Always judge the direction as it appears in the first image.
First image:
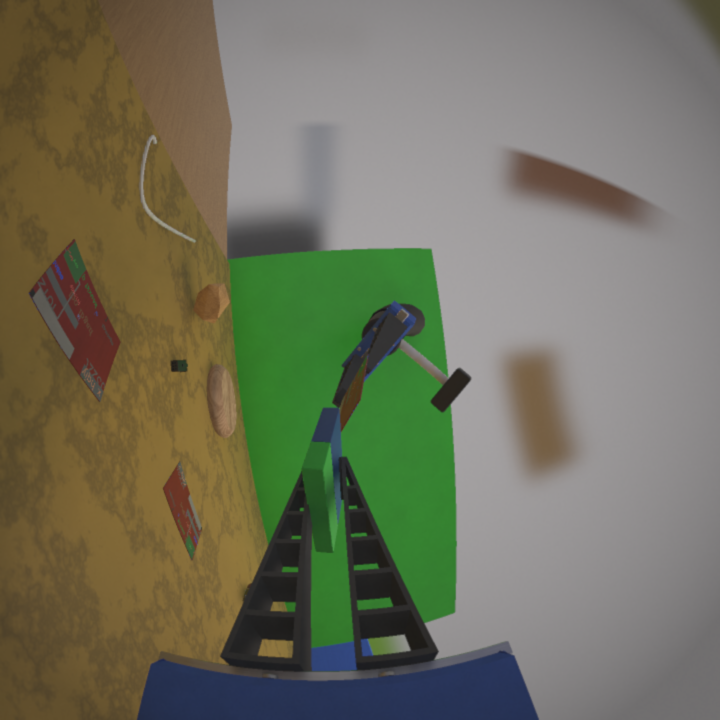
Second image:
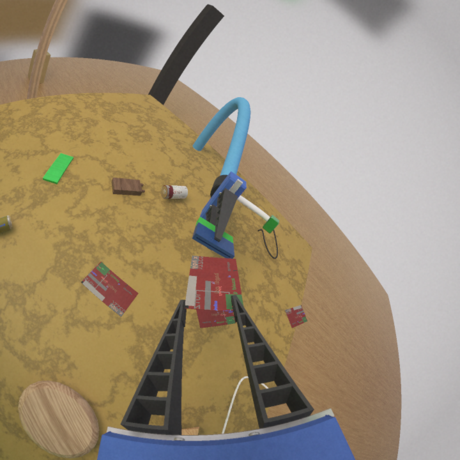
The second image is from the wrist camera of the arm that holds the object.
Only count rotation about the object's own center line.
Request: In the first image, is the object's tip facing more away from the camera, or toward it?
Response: toward
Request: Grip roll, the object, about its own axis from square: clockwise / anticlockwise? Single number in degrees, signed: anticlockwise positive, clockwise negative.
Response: +10
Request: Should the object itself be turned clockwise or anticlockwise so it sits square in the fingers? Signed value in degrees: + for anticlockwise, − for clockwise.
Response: -10
